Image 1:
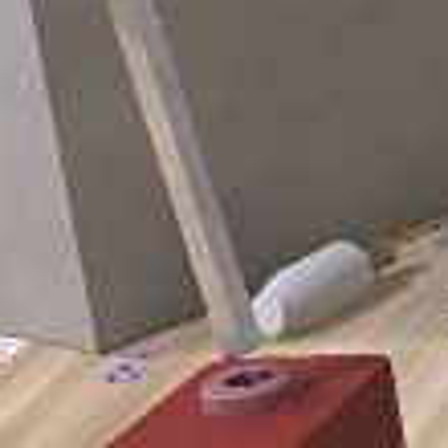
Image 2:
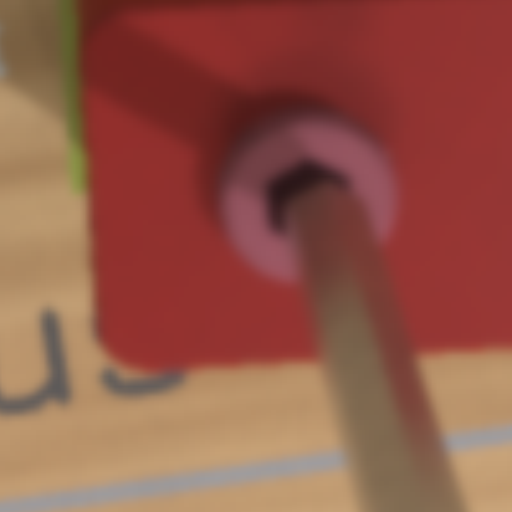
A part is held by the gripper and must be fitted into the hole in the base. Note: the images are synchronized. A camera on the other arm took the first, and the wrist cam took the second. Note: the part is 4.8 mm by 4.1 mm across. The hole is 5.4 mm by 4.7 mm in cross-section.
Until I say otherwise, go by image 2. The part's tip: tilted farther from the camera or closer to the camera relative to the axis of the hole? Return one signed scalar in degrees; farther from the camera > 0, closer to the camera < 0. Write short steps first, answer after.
If it were straight, the part would be seen about 21° from end-on
It's seen about 28° from end-on
Its tail end leans 28 - 21 = 7° farther from the camera, so its tip points closer to the camera
Final answer: -7
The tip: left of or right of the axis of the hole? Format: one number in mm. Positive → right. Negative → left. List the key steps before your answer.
Tip at (325, 218), hole at (309, 202)
Gap along the axis ≈ 3.2 mm
Pushed straight in, it lands at (319, 198)
Its miss has a component of 10.6 px right
Scale that way ≈ 18.31 px/mm
Offset = 10.6 / 18.31 = 0.6 mm
Final answer: +0.6
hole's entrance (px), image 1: (248, 378)
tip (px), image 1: (243, 350)
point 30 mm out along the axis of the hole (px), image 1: (197, 96)
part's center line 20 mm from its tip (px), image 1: (184, 167)
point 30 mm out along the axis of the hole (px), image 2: (372, 432)
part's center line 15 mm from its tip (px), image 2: (366, 358)
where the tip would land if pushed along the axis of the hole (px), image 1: (248, 380)
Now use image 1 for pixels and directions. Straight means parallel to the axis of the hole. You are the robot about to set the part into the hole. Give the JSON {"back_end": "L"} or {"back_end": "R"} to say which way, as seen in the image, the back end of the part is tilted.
{"back_end": "L"}
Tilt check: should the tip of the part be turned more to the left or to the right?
left
